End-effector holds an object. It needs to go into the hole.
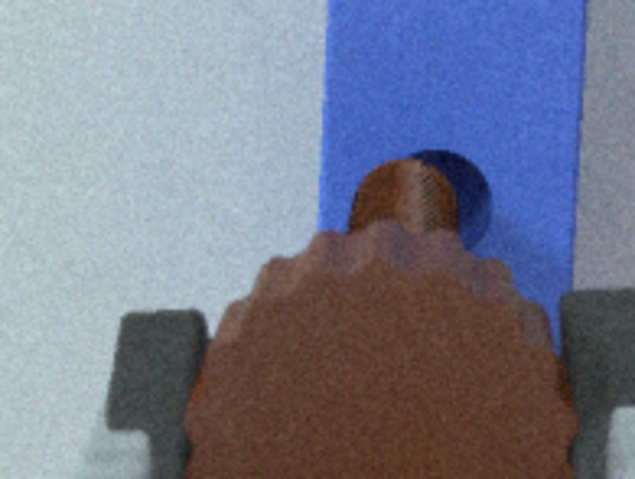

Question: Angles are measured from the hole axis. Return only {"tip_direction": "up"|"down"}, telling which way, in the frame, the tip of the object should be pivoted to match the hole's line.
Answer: {"tip_direction": "down"}

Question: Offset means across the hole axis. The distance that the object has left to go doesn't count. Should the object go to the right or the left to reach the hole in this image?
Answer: The right

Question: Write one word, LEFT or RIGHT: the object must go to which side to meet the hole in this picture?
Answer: RIGHT

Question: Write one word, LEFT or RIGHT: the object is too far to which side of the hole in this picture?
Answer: LEFT
